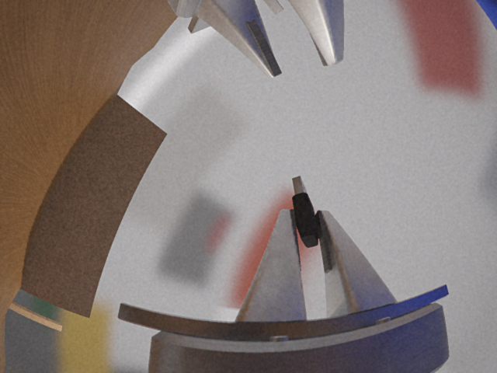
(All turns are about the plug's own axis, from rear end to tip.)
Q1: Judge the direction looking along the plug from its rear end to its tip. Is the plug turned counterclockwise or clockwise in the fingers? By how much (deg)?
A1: 31° counterclockwise
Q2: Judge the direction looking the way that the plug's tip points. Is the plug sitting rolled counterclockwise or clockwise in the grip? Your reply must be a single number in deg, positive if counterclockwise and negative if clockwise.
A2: 31
